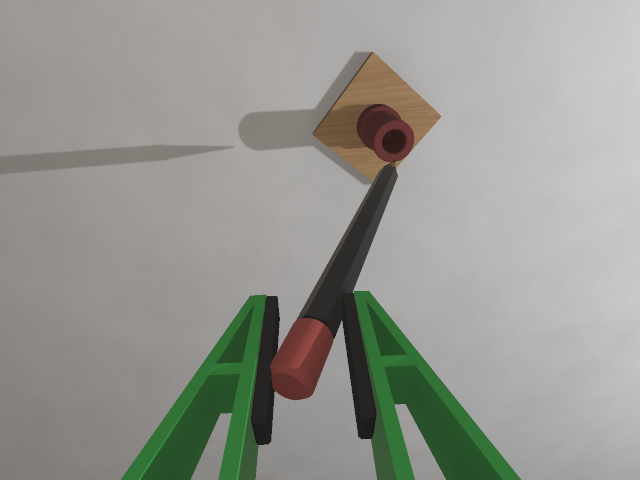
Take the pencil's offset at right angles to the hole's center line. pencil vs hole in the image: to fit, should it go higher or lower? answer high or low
high

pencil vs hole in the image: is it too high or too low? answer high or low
low

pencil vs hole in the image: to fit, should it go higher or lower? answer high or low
high

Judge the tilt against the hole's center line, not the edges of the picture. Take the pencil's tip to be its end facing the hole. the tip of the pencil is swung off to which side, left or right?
right

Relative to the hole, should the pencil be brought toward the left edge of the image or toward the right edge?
It should be brought toward the right edge.
